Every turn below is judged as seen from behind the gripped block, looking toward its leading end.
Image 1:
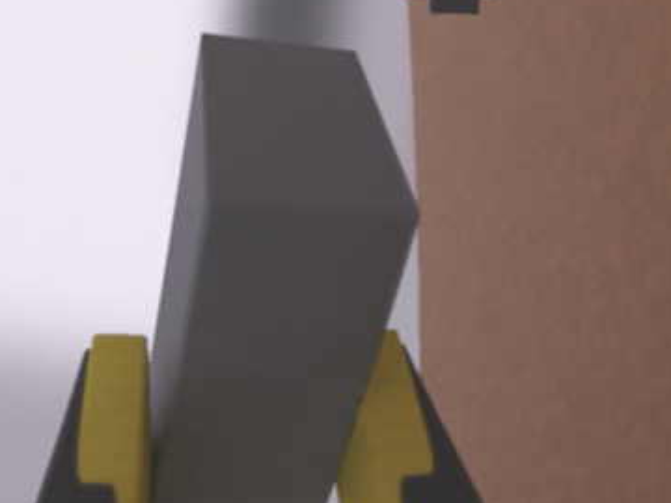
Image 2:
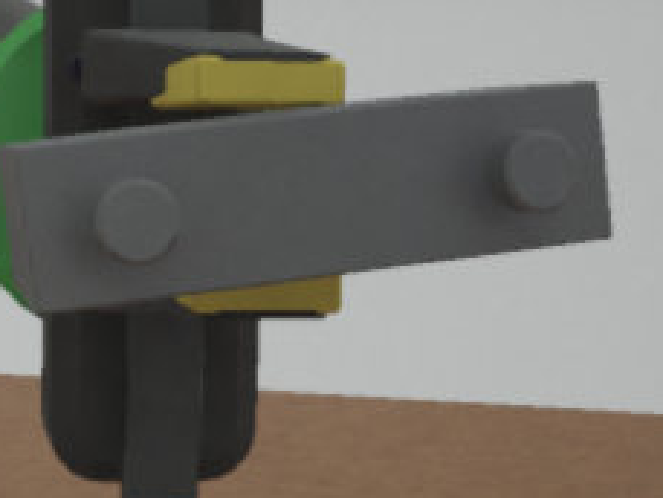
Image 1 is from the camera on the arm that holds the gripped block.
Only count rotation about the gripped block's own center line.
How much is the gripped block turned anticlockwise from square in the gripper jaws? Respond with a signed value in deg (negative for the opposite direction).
-8
